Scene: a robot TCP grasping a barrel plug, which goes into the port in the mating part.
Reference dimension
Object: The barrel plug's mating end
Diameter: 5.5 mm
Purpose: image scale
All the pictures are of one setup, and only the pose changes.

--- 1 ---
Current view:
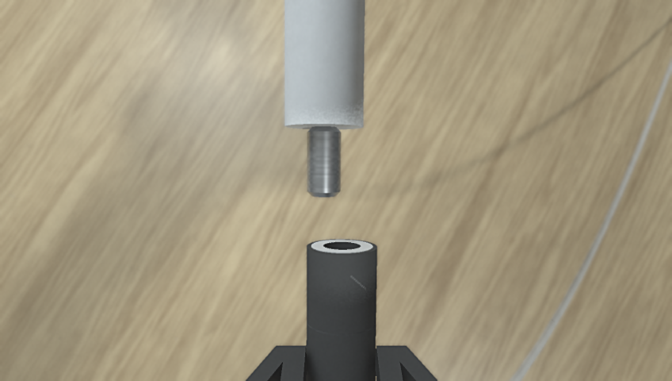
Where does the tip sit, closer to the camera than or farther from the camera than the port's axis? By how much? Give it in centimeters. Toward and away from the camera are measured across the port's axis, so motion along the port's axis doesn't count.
Farther, 0.05 cm
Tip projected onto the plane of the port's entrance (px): (323, 245)
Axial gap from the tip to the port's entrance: 0.79 cm

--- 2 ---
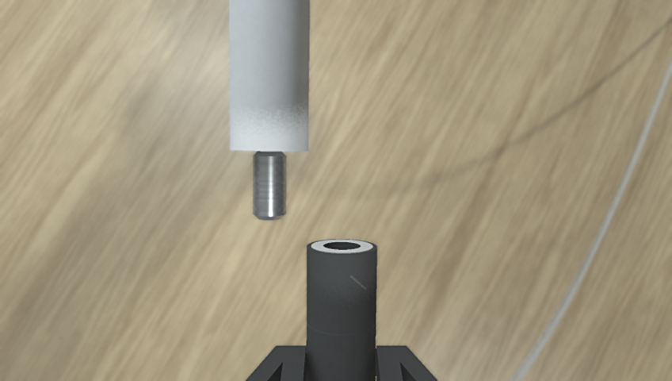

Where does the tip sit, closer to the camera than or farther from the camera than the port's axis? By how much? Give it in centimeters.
Farther, 0.23 cm
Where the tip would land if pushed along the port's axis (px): (269, 243)
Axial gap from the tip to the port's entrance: 0.41 cm

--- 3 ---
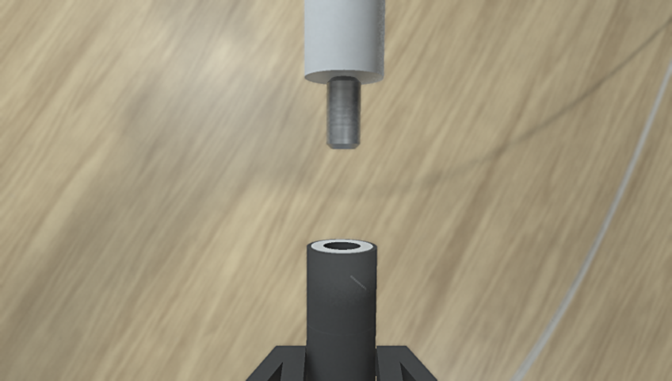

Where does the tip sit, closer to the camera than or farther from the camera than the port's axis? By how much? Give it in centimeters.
Farther, 0.01 cm
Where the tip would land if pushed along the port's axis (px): (342, 245)
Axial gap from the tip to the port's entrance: 1.54 cm

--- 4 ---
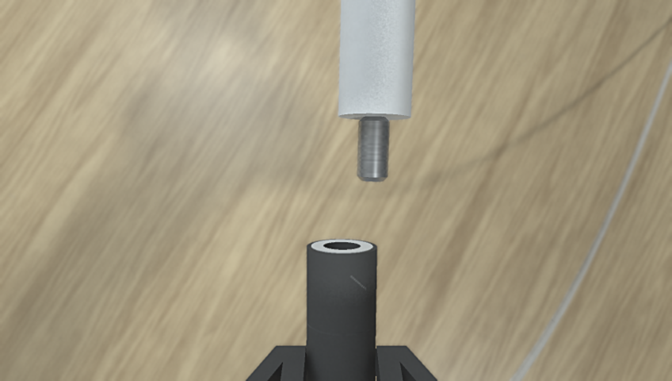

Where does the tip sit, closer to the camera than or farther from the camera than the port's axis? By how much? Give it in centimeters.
Farther, 0.63 cm
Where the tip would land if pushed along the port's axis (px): (371, 238)
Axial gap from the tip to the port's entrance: 1.01 cm

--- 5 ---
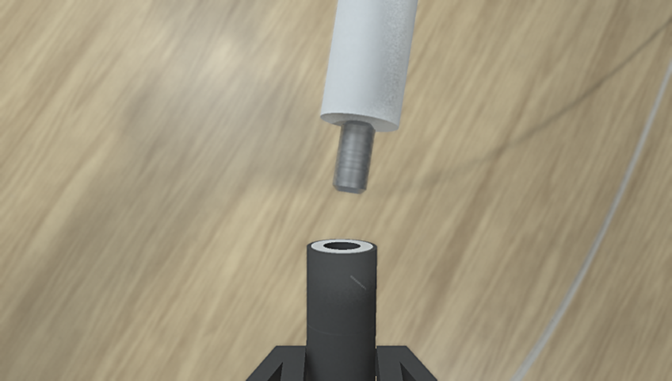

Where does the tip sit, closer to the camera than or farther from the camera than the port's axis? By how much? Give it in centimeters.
Closer, 0.14 cm
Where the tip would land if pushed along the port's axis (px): (347, 247)
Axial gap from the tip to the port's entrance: 0.87 cm

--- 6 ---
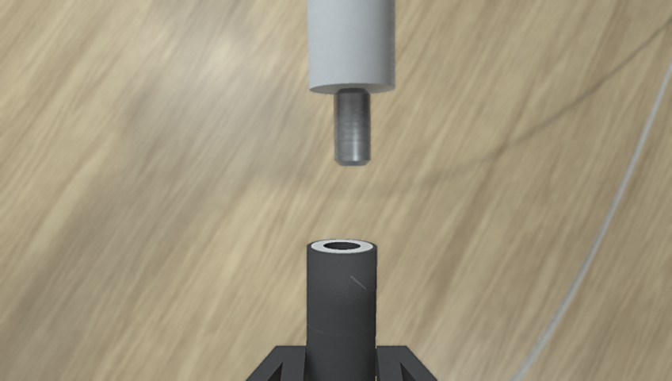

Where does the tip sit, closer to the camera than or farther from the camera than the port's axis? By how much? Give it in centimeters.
Closer, 0.41 cm
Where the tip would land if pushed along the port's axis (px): (351, 252)
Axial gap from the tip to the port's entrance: 1.30 cm

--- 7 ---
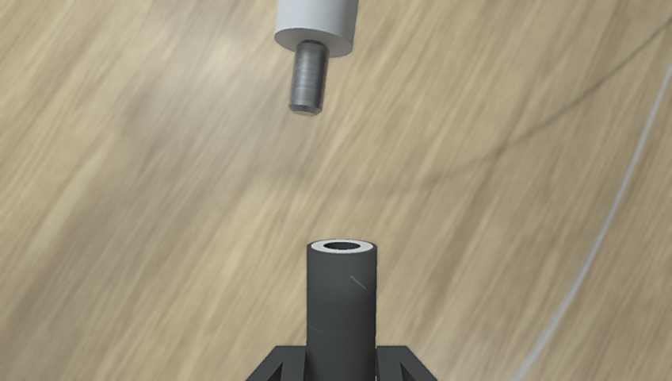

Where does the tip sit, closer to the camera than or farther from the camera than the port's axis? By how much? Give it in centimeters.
Farther, 0.05 cm
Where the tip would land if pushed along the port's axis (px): (304, 245)
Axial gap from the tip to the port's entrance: 2.09 cm

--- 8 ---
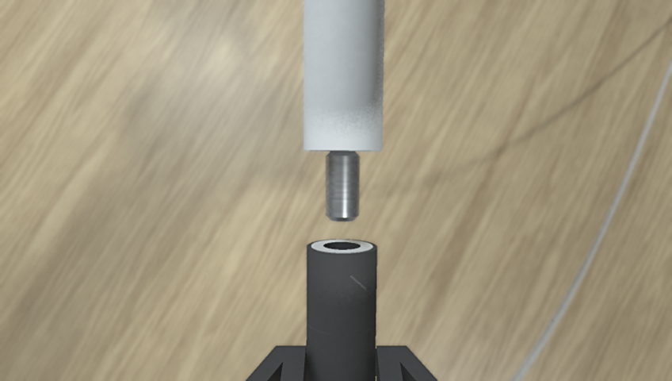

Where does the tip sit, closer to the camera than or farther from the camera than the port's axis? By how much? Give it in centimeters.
0.00 cm
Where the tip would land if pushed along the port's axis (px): (341, 245)
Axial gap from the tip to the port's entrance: 0.42 cm
